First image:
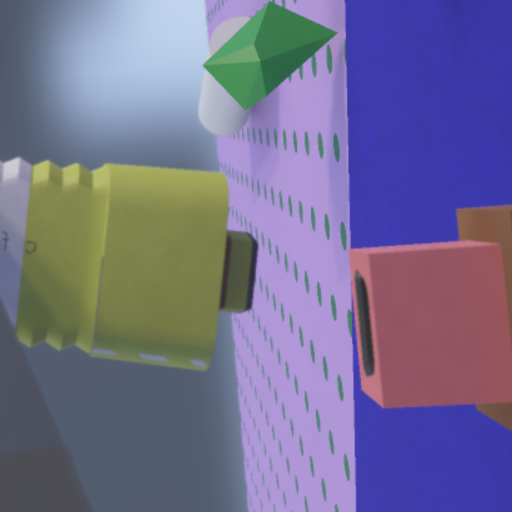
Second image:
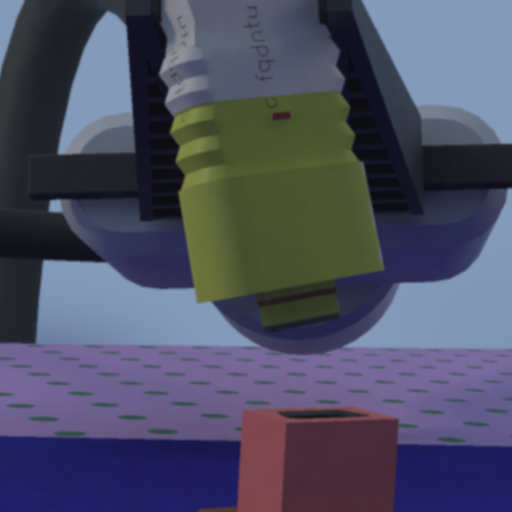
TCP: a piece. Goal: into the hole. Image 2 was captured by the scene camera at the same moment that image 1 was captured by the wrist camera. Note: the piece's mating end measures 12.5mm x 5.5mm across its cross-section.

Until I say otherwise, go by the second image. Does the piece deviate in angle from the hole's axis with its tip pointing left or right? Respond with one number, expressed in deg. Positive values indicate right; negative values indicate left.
14
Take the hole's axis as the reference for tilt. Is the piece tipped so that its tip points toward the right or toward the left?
Its tip points toward the right.
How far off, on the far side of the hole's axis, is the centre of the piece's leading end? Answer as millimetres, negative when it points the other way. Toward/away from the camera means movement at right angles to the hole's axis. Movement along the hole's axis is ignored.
-8.3
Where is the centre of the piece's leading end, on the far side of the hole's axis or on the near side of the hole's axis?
near side
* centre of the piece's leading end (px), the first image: (250, 274)
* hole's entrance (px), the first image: (364, 324)
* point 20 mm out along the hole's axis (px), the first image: (221, 333)
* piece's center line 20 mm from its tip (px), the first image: (117, 260)
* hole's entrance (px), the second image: (320, 414)
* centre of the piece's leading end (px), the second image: (299, 326)
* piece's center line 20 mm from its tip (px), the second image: (275, 197)
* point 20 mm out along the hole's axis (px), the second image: (328, 290)
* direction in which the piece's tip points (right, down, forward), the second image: [0.18, 0.98, 0.04]
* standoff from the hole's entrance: 14.6 mm
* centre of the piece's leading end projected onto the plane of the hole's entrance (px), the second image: (294, 420)
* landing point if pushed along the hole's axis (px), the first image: (352, 267)
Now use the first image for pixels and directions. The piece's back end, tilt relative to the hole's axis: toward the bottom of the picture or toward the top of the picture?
up
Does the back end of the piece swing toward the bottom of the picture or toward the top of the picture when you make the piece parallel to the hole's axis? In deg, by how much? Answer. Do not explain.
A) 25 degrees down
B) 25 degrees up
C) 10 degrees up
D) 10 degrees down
D
